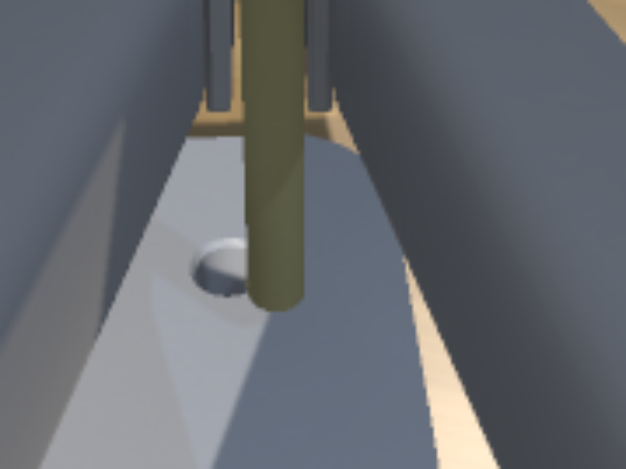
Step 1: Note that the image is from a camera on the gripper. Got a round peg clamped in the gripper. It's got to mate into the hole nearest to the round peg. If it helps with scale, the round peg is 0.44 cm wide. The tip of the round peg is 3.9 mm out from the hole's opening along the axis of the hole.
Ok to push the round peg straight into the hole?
Not yet. Move the round peg 4 mm left and 7 mm farther from the camera. Then slide it straight in.
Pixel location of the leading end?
(276, 290)
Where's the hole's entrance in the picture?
(229, 266)
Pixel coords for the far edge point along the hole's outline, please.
(228, 242)
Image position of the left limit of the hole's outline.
(195, 268)
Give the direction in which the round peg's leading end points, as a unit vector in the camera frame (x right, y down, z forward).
[0.01, 0.86, 0.52]
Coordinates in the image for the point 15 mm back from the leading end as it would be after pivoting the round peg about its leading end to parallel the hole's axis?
(271, 142)
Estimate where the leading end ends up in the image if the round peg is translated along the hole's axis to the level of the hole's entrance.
(277, 326)
